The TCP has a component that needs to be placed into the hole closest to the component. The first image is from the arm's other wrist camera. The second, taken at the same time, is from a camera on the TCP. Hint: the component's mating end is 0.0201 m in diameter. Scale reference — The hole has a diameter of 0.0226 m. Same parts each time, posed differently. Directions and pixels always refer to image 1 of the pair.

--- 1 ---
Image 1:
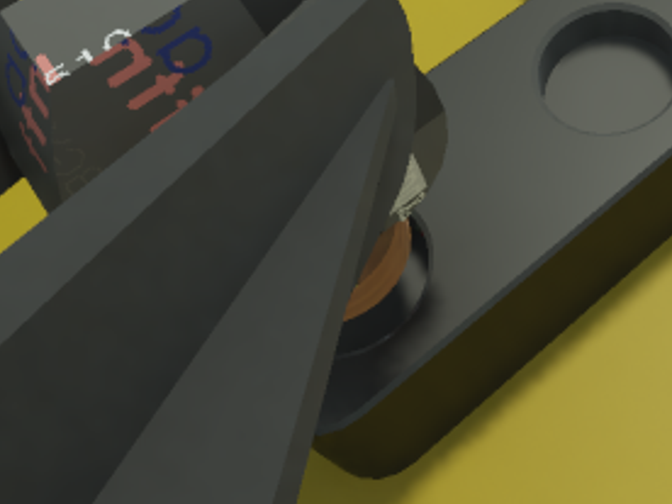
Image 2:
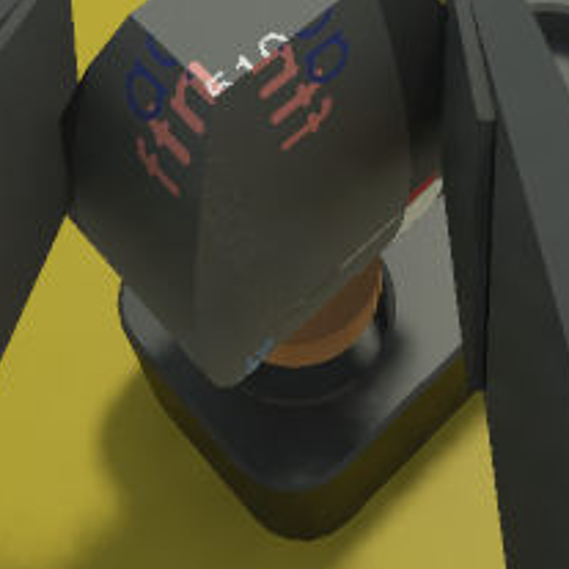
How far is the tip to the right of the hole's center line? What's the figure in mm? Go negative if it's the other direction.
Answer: 0.2
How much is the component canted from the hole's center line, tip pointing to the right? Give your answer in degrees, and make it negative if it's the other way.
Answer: 0
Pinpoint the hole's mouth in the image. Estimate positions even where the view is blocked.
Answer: (345, 270)

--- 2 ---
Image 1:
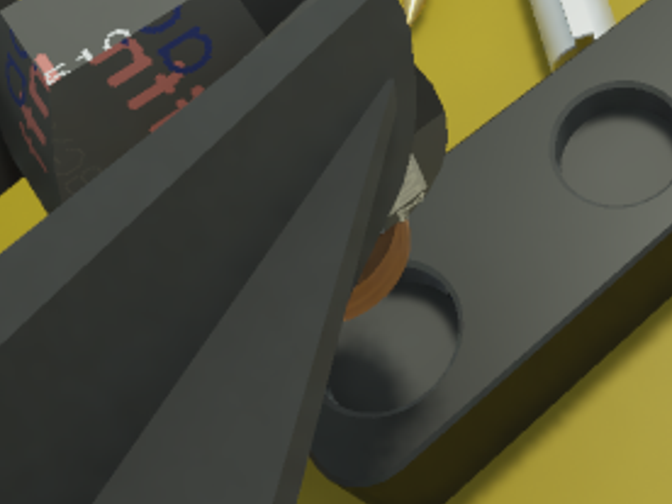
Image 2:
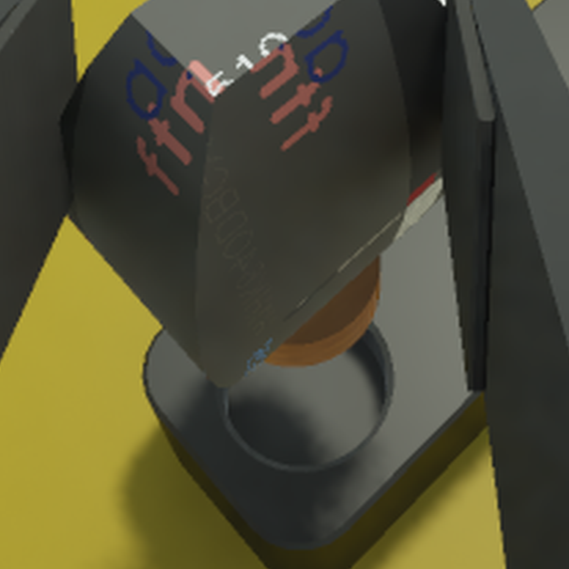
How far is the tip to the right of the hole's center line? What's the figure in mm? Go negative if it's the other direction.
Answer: 0.1
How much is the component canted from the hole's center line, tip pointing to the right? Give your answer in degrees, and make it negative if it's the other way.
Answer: 0
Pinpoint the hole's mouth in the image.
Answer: (383, 334)

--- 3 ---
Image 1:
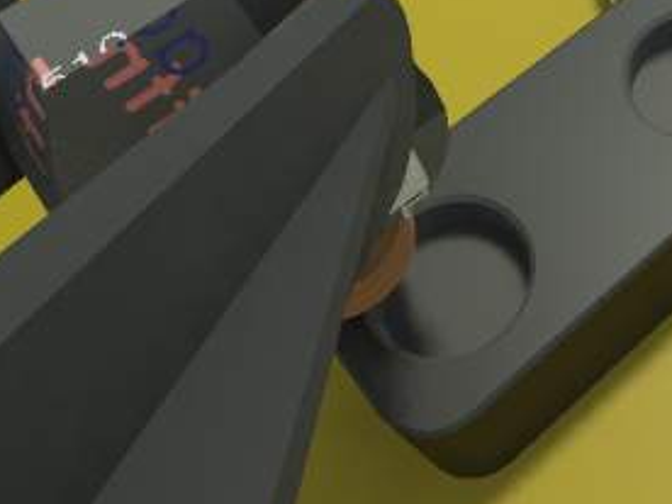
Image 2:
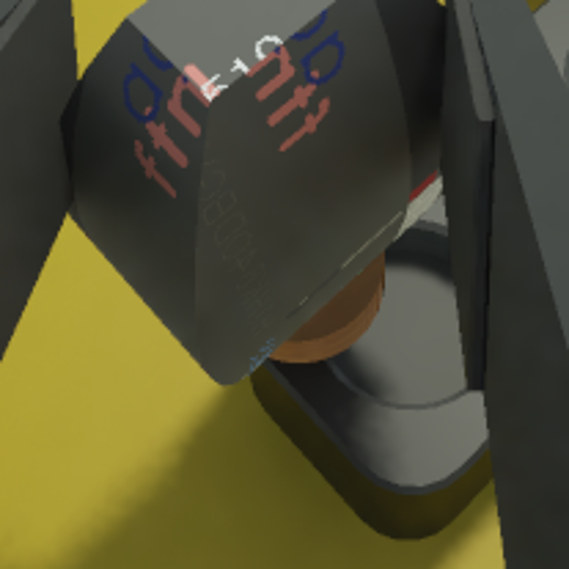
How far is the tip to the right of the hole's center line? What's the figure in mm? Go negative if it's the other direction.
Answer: -13.2
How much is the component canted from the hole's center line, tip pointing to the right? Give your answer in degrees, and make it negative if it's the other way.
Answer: 0
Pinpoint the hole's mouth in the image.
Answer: (448, 274)
